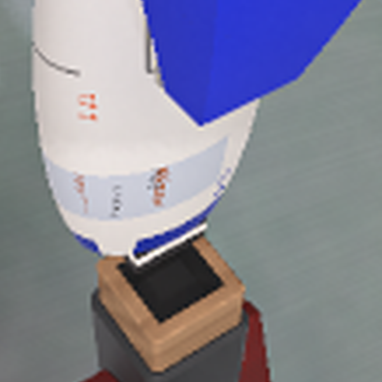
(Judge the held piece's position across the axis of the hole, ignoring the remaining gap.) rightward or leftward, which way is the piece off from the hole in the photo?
leftward
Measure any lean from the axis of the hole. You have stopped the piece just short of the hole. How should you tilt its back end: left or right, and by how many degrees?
Left, 2°
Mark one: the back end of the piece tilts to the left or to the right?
right
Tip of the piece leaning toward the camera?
Yes
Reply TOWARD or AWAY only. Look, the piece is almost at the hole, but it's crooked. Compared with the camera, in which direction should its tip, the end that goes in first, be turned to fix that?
AWAY
